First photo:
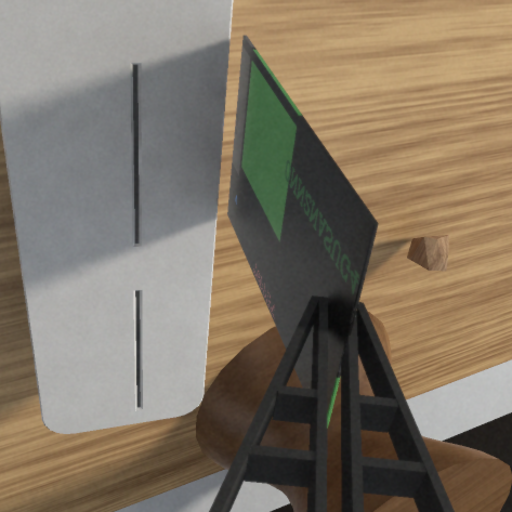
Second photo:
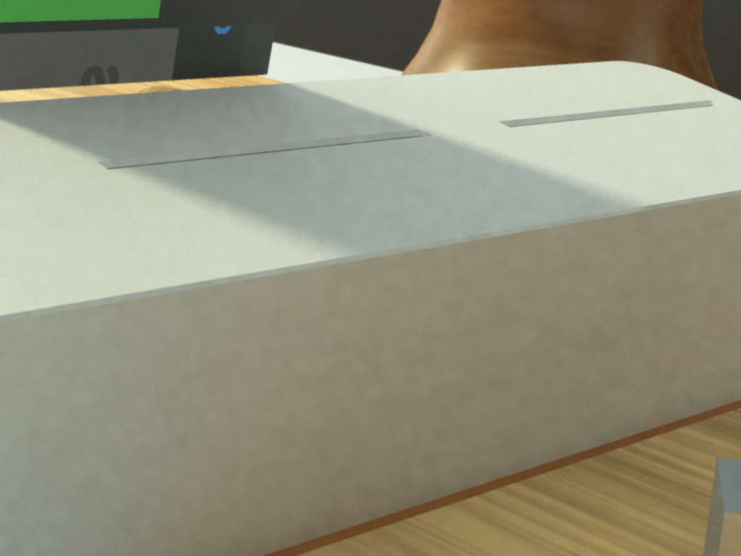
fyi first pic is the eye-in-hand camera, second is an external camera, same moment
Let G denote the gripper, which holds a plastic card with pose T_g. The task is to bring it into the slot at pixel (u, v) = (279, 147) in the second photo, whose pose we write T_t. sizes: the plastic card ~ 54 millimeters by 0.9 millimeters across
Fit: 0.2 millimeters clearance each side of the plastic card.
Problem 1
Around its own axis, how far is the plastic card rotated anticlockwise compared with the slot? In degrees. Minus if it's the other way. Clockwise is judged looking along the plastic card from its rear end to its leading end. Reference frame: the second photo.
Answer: 0

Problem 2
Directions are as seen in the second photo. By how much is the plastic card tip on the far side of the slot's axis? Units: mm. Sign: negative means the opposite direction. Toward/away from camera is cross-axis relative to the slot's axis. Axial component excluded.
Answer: 15.8

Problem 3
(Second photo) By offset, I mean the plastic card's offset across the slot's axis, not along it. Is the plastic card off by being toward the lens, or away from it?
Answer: Away from the lens, 15.8 mm.
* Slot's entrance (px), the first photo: [136, 163]
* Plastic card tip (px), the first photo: [235, 132]
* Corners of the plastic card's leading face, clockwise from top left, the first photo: [242, 40], [245, 40], [230, 210], [227, 210]
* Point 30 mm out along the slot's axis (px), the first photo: [155, 225]
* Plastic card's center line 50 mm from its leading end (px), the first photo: [290, 234]
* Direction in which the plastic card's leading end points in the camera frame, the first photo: [-0.35, -0.63, 0.70]
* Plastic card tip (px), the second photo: [116, 83]
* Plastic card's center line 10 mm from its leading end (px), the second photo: [125, 15]
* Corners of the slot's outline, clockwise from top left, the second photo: [111, 162], [415, 131], [421, 134], [117, 166]
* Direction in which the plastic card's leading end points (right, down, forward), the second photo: [-0.19, 0.90, 0.40]
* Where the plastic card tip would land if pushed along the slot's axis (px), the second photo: [116, 84]
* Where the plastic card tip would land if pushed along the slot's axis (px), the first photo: [235, 131]
